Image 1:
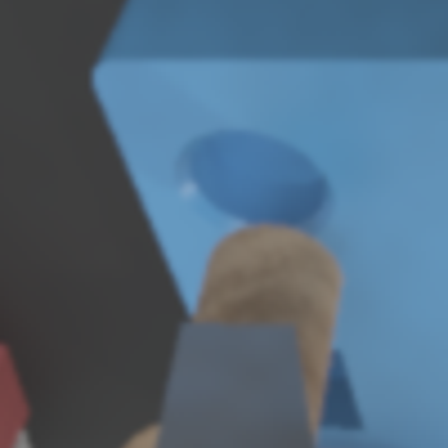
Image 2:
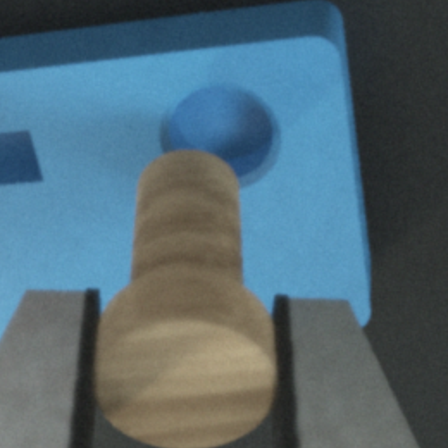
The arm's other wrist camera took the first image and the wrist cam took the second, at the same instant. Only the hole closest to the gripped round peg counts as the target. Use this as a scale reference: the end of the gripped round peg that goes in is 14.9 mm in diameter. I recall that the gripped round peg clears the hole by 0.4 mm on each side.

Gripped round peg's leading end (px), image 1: (274,275)
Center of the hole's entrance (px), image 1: (253,189)
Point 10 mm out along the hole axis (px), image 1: (229,257)
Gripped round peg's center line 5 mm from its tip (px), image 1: (267,308)
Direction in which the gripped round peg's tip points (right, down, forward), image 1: [0.18, -0.71, 0.68]
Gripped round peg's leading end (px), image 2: (188,191)
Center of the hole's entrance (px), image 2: (219,138)
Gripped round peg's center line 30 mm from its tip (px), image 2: (185,338)
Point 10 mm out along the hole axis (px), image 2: (211,170)
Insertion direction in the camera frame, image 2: [0.15, -0.51, 0.84]
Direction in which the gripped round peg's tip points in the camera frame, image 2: [0.02, -0.61, 0.79]
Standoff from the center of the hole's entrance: 8.7 mm
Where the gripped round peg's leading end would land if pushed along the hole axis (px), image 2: (196,162)
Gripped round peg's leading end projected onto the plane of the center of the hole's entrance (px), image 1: (294,216)
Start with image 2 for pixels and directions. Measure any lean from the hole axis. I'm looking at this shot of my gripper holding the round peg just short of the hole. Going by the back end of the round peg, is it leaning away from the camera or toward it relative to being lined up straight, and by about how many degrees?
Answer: Away from the camera, 4°
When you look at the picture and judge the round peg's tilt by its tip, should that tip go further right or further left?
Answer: The tip should go further right.
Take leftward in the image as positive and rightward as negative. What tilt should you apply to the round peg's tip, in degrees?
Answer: -9°
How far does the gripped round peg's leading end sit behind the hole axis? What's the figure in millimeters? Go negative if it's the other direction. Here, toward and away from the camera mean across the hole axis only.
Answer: +5.1
